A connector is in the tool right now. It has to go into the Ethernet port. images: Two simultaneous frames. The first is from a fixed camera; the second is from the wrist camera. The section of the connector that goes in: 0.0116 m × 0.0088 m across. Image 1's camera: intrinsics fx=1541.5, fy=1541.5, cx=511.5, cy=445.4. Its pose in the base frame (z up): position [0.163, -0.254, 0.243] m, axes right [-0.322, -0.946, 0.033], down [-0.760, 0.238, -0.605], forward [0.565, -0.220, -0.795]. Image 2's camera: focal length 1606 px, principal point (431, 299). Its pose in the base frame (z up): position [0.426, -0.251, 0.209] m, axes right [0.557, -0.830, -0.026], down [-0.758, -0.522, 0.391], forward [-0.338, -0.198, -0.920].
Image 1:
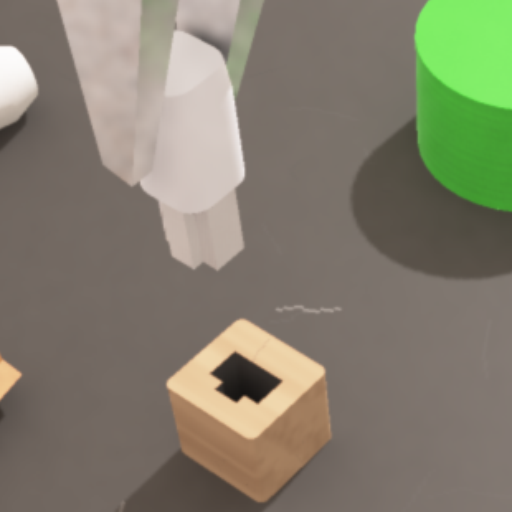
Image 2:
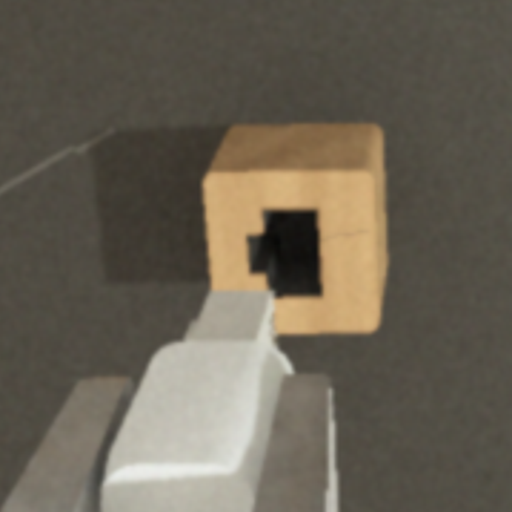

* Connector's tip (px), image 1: (205, 244)
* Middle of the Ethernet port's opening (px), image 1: (246, 377)
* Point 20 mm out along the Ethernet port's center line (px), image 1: (234, 304)
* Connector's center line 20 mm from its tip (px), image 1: (189, 156)
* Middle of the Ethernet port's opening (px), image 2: (292, 253)
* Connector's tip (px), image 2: (245, 340)
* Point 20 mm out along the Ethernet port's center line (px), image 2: (274, 317)
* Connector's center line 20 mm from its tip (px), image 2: (216, 427)
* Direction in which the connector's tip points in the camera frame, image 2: [0.04, -0.39, 0.92]
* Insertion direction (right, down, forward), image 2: [0.03, -0.39, 0.92]
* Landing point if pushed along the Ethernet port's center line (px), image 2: (281, 228)
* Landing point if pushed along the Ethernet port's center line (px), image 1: (228, 372)
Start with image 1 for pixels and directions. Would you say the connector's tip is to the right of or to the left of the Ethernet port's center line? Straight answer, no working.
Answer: Left
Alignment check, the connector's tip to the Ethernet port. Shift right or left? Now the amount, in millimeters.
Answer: 3.2 mm right
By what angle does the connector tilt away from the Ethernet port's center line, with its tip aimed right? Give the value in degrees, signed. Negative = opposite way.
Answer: 0
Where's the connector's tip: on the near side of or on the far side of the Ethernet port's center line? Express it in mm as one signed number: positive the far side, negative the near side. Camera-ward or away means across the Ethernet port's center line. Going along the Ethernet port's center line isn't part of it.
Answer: +1.8
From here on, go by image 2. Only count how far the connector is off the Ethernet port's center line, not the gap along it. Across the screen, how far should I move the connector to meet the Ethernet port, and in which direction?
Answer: 2.3 mm to the right
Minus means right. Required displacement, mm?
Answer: -2.3 mm
